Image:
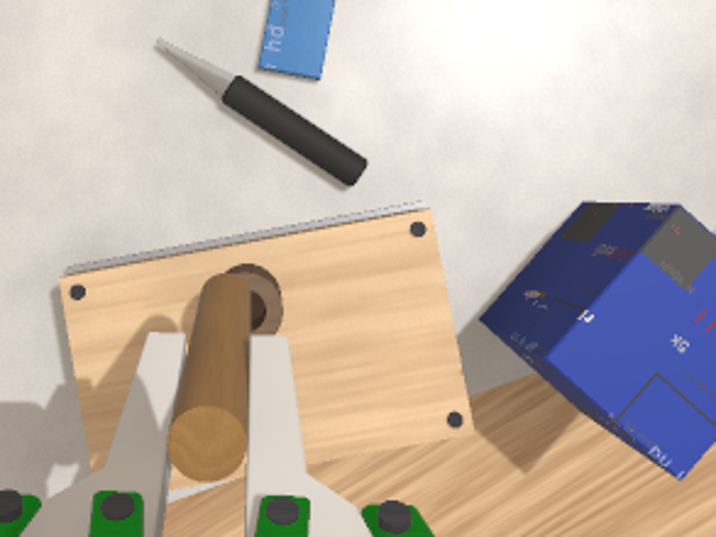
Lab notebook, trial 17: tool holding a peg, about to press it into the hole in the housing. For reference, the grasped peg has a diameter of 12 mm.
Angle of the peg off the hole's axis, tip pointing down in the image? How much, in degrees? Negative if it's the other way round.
-10

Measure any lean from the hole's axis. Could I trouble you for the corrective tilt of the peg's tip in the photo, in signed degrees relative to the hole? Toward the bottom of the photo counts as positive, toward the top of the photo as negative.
+10°

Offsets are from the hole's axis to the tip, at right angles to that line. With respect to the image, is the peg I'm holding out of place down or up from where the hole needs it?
up

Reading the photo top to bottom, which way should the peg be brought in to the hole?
Toward the bottom

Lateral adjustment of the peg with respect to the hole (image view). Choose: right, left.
Right

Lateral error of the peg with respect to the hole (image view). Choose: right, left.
Left
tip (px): x=225, y=297
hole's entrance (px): x=244, y=311
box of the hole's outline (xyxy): [223, 289, 266, 332]
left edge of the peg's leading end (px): x=200, y=297
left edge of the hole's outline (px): x=223, y=311
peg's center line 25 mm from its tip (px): x=221, y=332
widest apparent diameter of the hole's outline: 43 px
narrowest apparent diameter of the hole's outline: 42 px
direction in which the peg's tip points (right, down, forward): [-0.01, -0.11, 0.99]
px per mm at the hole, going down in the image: 3.5
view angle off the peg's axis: 17°

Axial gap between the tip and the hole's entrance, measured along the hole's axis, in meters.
Hard to tell when looking along the axis: probably 0.019 to 0.045 m. A look from the side would help.
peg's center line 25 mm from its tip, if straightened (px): x=219, y=312
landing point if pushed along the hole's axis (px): x=232, y=280
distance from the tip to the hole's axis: 0.009 m
